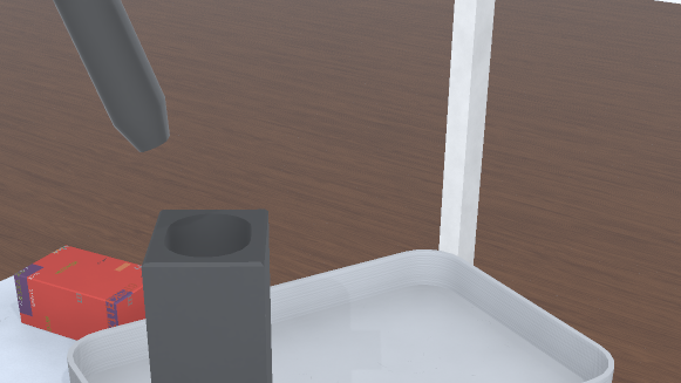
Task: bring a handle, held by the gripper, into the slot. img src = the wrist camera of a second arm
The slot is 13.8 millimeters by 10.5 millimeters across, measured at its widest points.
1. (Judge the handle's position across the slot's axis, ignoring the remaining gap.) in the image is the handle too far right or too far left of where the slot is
too far left

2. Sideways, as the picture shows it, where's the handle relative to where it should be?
Too far left

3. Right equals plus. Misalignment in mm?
-5.6 mm

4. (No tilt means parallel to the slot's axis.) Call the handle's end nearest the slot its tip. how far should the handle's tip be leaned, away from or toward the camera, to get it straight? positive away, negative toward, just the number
+6°

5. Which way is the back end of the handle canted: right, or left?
It's canted left.

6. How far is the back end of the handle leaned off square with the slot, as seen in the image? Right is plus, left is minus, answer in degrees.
-21°

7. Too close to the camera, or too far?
Too close.

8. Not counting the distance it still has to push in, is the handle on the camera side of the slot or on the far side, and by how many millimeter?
On the camera side, 2.4 mm.
